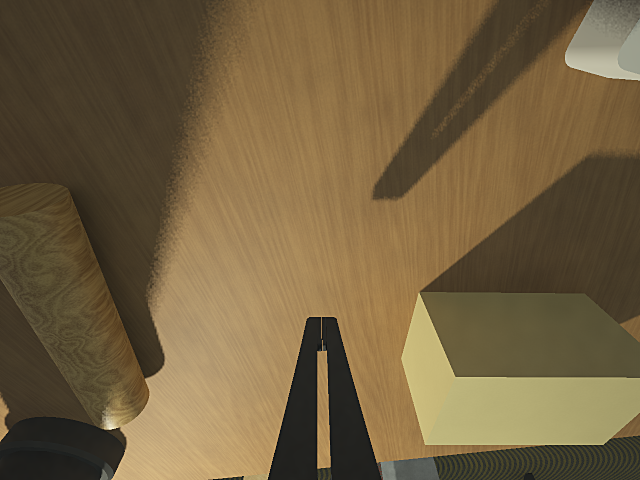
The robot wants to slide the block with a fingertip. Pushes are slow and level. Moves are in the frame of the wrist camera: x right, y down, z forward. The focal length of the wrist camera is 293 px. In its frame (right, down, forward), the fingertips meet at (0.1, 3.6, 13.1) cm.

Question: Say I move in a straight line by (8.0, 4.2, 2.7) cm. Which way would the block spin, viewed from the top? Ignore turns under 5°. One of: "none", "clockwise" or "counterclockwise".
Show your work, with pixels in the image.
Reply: The push goes from (321, 319) to (468, 383).
In the image, it goes mostly right.
The center of mass is at (508, 366). Projected to the push's height, it's at (514, 375).
The push's line passes below the center of mass.
Pushing right, below the center of mass, turns it counterclockwise.
Answer: counterclockwise

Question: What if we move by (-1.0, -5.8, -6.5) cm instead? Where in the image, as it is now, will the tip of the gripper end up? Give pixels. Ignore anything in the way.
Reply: (278, 142)
